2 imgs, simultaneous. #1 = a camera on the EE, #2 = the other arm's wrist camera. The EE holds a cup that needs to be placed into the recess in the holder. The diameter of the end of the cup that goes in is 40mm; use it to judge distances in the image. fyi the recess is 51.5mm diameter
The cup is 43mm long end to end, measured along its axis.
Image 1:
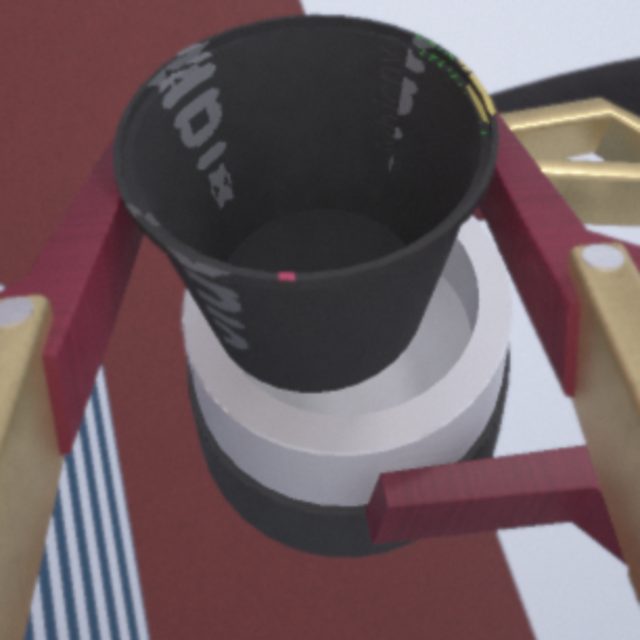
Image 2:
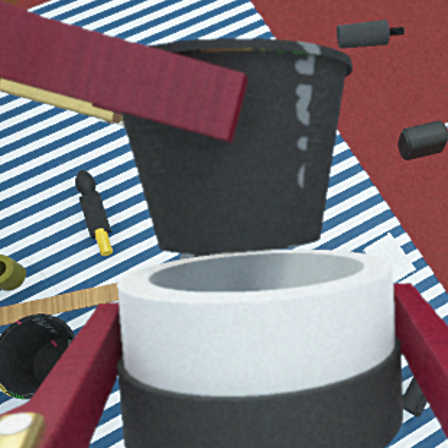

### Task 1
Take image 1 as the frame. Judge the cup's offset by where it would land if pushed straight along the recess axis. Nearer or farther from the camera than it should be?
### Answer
nearer
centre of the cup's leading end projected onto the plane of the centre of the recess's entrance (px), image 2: (242, 265)
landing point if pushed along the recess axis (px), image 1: (320, 310)
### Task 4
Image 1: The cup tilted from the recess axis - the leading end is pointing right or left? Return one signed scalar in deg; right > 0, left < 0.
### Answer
0.1
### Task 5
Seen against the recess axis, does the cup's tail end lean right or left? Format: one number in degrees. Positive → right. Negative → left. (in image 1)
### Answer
-0.1
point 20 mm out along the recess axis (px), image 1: (347, 218)
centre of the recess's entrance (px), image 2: (258, 269)
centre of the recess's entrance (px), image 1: (348, 287)
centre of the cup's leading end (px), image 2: (241, 241)
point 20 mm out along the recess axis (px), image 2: (253, 186)
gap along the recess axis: 6.1 mm
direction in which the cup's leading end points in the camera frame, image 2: [0.05, 0.99, 0.09]
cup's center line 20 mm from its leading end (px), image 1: (315, 218)
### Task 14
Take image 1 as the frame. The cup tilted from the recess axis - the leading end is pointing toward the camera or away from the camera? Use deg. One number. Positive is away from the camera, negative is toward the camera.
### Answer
0.0
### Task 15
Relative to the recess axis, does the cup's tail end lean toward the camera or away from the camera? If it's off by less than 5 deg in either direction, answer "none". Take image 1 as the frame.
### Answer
none
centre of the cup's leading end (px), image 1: (319, 290)
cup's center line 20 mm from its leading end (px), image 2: (236, 162)
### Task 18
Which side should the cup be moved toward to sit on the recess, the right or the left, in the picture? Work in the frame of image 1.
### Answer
right
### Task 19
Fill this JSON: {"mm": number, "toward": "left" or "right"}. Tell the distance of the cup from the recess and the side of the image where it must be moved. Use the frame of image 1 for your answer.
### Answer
{"mm": 5.7, "toward": "right"}
